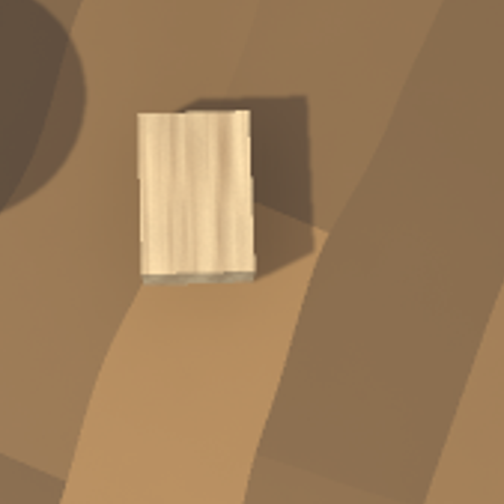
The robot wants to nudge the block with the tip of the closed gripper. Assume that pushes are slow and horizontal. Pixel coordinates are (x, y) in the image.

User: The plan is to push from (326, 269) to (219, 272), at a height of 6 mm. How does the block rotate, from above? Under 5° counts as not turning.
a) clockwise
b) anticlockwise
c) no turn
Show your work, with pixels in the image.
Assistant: In the image, it goes mostly left.
The center of mass is at (196, 198).
The push's line passes below the center of mass.
Pushing left, below the center of mass, turns it clockwise.
Answer: a
